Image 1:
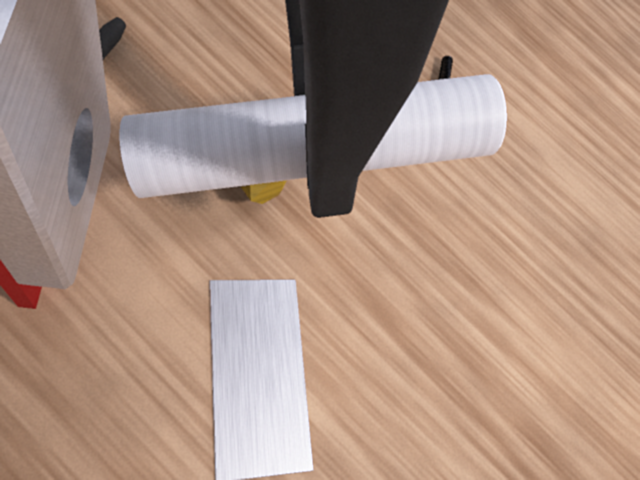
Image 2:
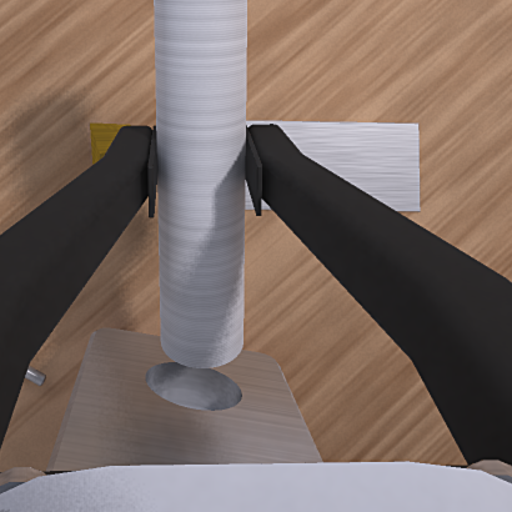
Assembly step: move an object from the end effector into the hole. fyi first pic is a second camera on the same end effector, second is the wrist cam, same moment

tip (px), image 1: (133, 157)
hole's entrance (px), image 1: (81, 157)
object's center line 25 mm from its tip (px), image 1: (225, 146)
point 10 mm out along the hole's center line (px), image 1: (119, 164)
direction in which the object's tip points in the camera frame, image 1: [-0.99, 0.13, -0.05]
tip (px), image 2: (201, 339)
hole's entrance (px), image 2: (193, 384)
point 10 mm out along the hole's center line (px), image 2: (199, 347)
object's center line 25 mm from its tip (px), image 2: (201, 253)
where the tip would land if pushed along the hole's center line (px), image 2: (193, 392)
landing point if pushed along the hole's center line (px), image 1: (79, 147)
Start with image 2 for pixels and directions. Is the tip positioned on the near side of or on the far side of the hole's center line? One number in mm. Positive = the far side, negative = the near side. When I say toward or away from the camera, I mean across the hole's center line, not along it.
-5
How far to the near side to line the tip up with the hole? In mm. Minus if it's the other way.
-5
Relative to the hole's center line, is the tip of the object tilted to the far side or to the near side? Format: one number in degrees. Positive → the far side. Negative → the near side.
17
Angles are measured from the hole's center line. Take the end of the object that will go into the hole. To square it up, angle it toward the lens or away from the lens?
Toward the lens
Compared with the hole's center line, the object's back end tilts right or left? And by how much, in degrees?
8° left
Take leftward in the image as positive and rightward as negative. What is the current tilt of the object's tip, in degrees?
-8°
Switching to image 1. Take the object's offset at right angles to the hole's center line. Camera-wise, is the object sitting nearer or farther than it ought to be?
nearer
